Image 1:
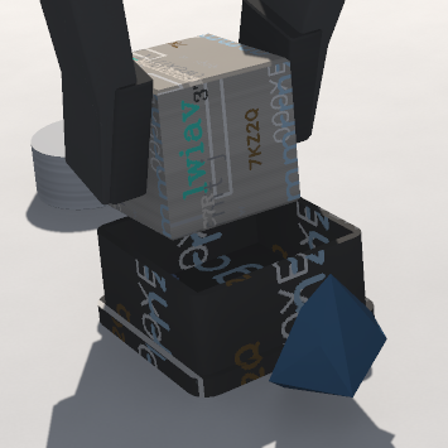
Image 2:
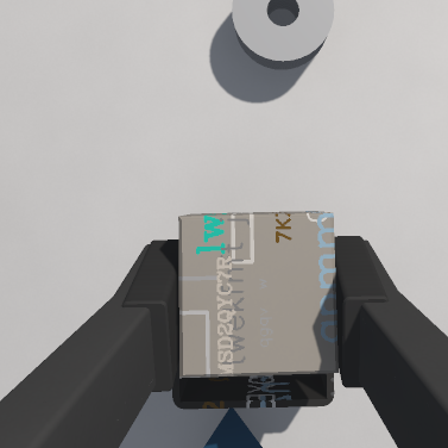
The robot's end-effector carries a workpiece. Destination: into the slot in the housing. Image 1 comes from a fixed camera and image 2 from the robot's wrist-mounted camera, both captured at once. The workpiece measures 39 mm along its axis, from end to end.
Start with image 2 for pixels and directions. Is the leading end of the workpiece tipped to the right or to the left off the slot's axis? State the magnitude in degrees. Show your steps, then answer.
Leading end at (255, 274)
30 mm back along its center line: (257, 288)
If it were straight, that would be at (253, 296)
The difference has a component of 4.0 px to the right
At about 3.78 px/mm, that's 4.0 / 3.78 = 1.1 mm
Its back end leans asin(1.1 / 30) = 2° that way, so its leading end points to the left
Answer: left, 2 deg

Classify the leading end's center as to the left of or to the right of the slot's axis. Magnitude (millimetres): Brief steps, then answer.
Leading end at (255, 274), slot at (251, 325)
Gap along the axis ≈ 2.0 mm
Pushed straight in, it lands at (255, 273)
Its miss has a component of 3.7 px to the right
Scale that way ≈ 3.13 px/mm
Offset = 3.7 / 3.13 = 1.2 mm
Answer: right, 1.2 mm

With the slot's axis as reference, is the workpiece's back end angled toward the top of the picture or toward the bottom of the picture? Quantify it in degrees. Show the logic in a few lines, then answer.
Leading end at (255, 274)
30 mm back along its center line: (257, 288)
If it were straight, that would be at (253, 296)
The difference has a component of 7.2 px toward the top of the picture
At about 3.83 px/mm, that's 7.2 / 3.83 = 1.9 mm
Its back end leans asin(1.9 / 30) = 4° that way, so its leading end points toward the bottom of the picture
Answer: up, 4 deg

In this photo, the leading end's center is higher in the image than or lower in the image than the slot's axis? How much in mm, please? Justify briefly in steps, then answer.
Leading end at (255, 274), slot at (251, 325)
Gap along the axis ≈ 2.0 mm
Pushed straight in, it lands at (255, 273)
Its miss has a component of 51.9 px toward the top of the picture
Scale that way ≈ 3.17 px/mm
Offset = 51.9 / 3.17 = 16.4 mm
Answer: higher, 16.4 mm

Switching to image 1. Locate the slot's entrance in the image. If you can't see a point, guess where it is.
(227, 230)

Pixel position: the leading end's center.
(198, 201)

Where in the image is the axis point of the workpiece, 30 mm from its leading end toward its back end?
(188, 93)

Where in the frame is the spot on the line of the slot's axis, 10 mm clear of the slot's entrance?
(223, 194)

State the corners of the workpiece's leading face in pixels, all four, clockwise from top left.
(102, 202), (220, 167), (295, 201), (173, 240)

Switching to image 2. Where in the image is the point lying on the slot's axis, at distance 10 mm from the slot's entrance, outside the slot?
(251, 334)

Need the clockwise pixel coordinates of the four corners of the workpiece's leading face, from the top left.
(195, 216), (312, 213), (316, 334), (196, 337)

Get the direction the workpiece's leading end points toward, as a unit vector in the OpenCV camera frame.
[-0.03, 0.10, 0.99]

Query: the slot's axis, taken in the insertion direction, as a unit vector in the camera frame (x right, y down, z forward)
[0.00, 0.04, 1.00]

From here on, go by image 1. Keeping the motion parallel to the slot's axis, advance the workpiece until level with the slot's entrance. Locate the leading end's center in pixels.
(198, 208)
